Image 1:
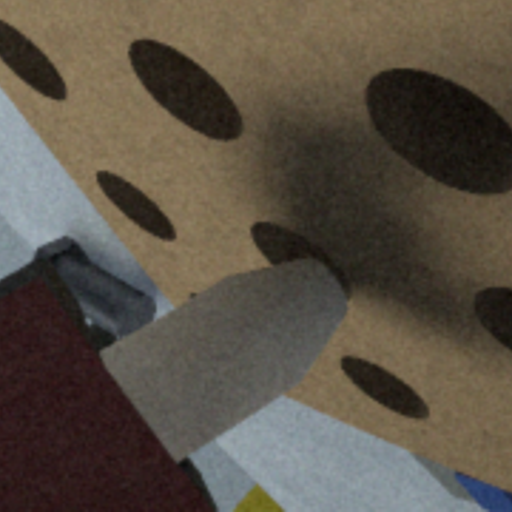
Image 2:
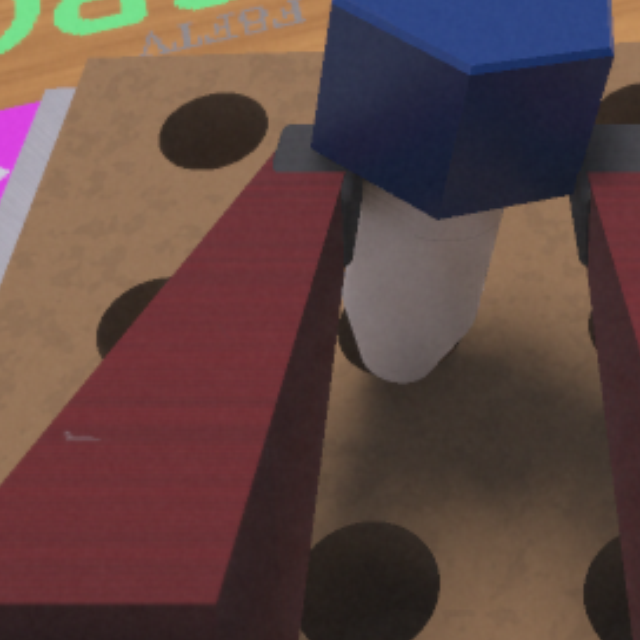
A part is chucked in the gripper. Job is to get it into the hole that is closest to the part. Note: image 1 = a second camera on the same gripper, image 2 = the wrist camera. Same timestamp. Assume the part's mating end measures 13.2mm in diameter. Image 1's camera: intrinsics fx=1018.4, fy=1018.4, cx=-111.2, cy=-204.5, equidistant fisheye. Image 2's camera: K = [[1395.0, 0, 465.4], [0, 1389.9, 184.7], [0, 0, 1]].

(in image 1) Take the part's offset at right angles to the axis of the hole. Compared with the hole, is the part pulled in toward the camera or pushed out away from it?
Pulled in
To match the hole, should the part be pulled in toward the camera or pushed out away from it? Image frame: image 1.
Pushed out
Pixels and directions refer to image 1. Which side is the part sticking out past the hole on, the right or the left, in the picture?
right
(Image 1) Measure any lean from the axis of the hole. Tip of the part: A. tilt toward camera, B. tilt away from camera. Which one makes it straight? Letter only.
A
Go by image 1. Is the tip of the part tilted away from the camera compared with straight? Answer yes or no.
yes
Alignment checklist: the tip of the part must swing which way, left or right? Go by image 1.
left
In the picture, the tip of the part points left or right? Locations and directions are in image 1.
right
